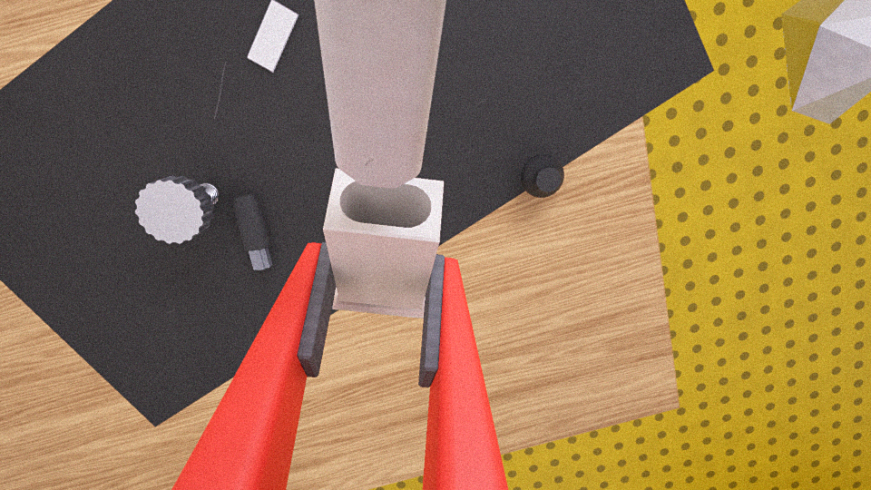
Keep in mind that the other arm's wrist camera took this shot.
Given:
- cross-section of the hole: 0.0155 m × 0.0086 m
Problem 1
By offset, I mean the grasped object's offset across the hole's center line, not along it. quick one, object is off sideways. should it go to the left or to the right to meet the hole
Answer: to the right
